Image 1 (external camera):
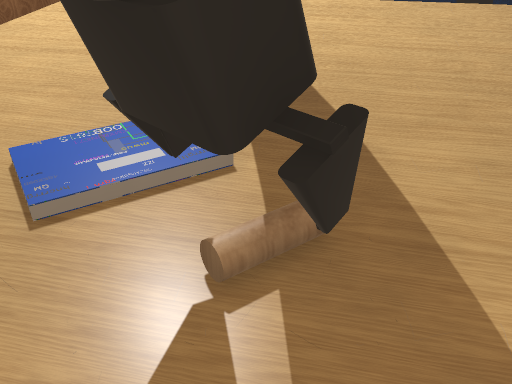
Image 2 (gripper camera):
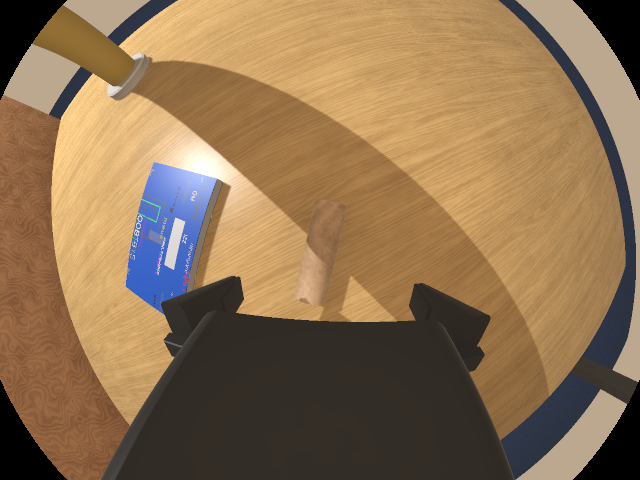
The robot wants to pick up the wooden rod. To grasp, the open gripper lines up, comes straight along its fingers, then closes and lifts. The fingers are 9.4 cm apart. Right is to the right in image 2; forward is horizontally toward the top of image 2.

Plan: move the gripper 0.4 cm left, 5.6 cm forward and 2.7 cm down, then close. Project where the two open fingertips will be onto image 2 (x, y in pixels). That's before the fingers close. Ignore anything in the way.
(253, 197) and (392, 201)

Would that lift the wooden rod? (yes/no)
no

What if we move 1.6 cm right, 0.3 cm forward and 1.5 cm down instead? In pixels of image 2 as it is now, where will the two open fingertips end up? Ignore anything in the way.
(276, 280) and (425, 283)

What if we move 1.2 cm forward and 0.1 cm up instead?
(240, 267) and (413, 273)
